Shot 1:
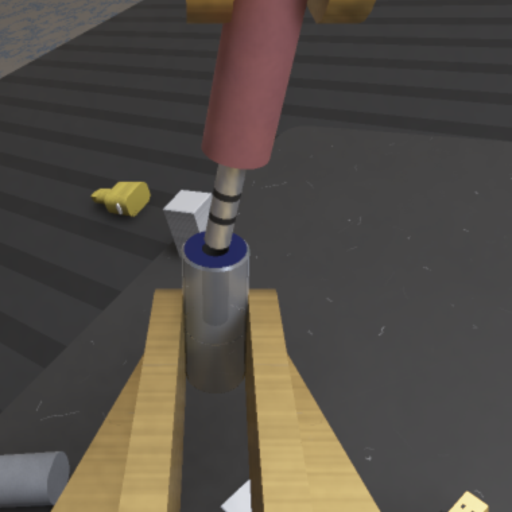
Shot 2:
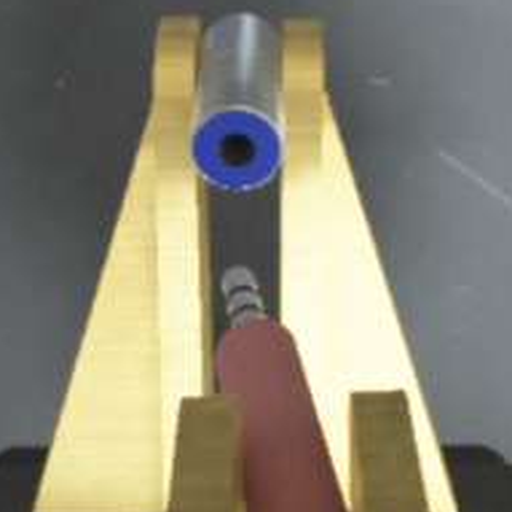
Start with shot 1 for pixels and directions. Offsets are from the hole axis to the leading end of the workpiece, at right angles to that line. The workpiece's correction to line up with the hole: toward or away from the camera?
Away
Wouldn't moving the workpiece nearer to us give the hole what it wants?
No
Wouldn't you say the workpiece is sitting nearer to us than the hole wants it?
Yes
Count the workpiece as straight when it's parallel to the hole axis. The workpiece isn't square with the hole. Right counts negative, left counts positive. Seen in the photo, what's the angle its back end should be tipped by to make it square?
10°
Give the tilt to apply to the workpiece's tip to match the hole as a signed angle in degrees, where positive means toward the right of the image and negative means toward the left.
+10°
